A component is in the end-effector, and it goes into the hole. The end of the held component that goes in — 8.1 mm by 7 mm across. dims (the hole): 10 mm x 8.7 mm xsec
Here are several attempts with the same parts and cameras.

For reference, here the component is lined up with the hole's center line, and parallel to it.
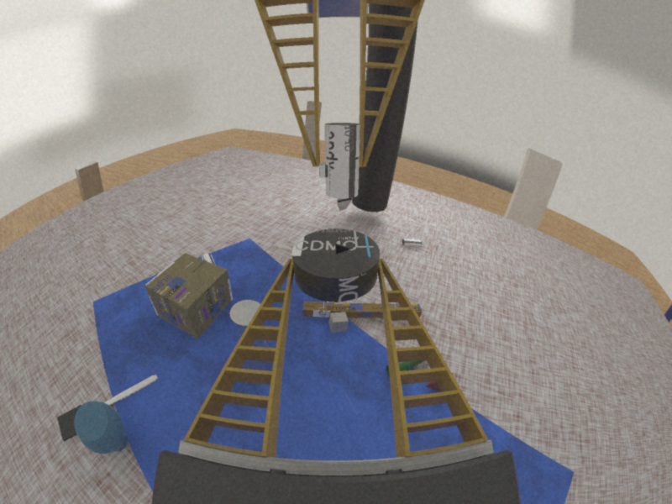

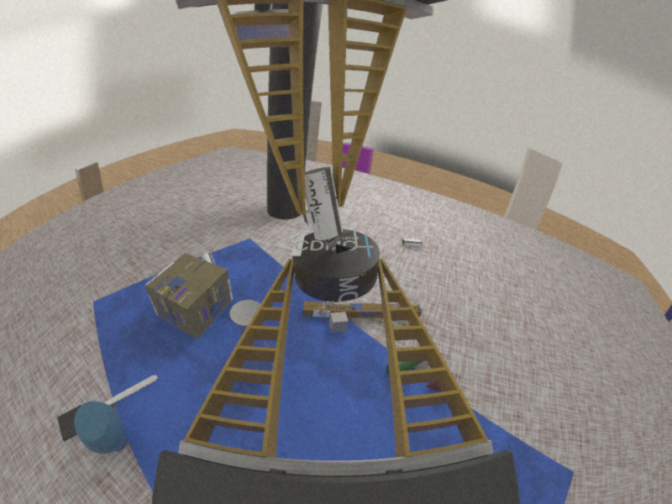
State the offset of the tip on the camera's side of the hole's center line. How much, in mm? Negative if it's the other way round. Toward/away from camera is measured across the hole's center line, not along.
0.9
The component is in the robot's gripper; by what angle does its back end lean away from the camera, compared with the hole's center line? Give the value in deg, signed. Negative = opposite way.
6

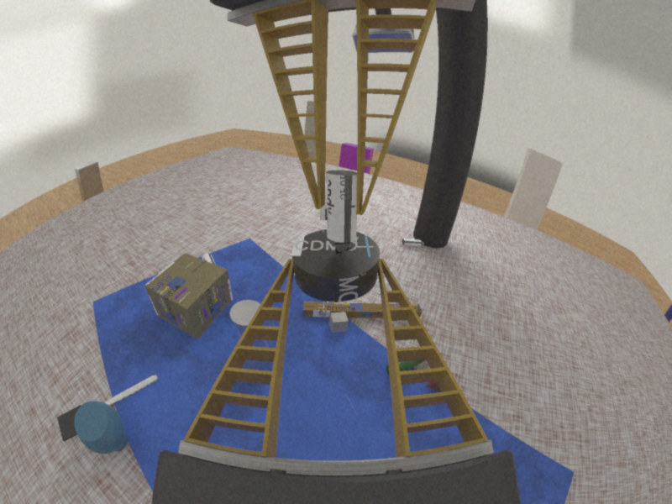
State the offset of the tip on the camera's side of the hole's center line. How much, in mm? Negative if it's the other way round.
2.7
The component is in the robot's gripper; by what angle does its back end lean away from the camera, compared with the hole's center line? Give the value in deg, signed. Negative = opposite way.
4

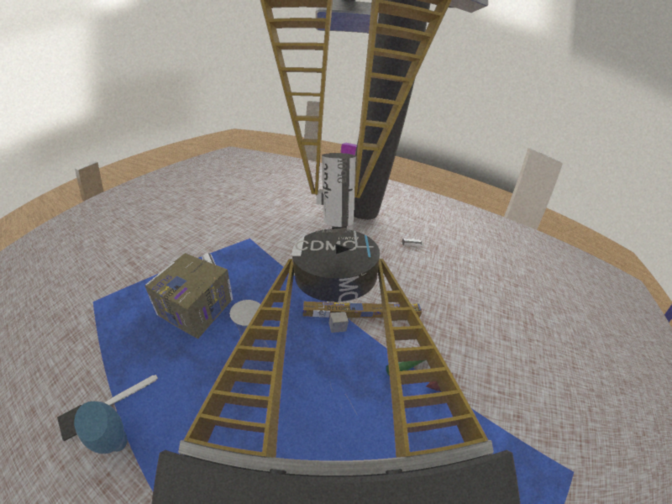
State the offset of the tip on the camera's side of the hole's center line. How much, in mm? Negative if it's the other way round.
0.2
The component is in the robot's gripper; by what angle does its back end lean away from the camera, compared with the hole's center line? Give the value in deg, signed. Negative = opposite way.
0

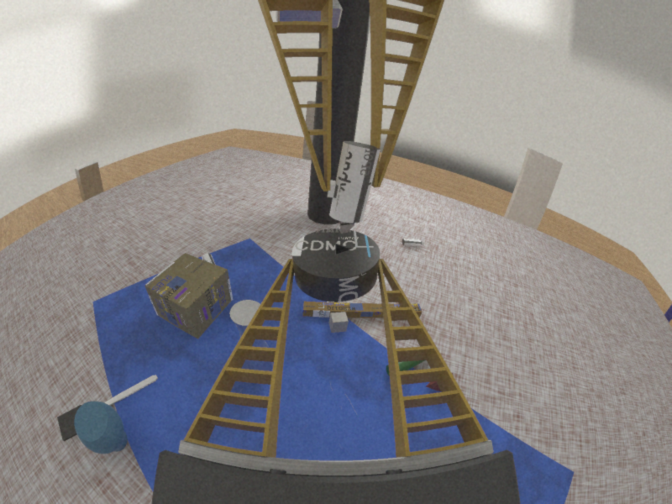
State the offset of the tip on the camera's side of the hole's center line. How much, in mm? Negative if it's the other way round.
10.5
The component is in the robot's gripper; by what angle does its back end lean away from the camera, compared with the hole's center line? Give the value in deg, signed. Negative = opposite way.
1

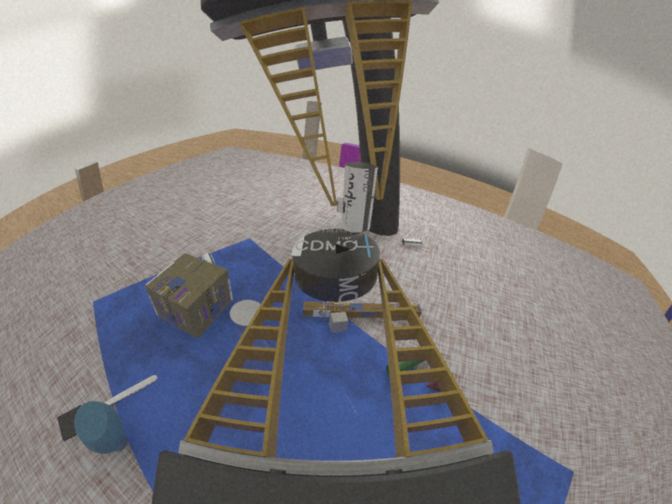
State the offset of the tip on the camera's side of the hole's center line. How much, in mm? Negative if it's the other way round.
-4.7
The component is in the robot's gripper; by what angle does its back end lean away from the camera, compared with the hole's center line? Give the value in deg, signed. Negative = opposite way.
0

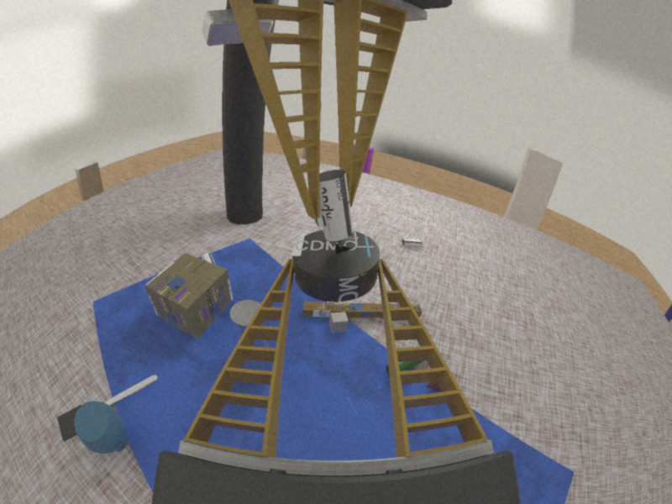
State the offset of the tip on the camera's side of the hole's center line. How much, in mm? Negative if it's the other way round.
-2.4
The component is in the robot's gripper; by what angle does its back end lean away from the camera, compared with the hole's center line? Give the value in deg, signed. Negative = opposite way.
-7

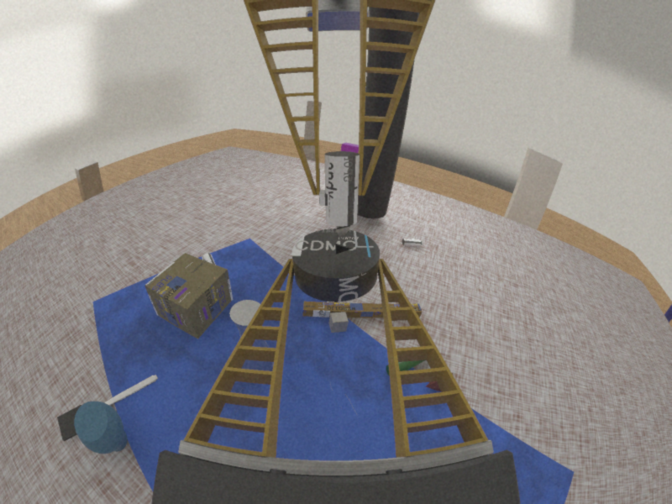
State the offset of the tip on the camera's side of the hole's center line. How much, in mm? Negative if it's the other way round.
2.2
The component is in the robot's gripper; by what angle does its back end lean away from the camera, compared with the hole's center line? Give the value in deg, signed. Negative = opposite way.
0
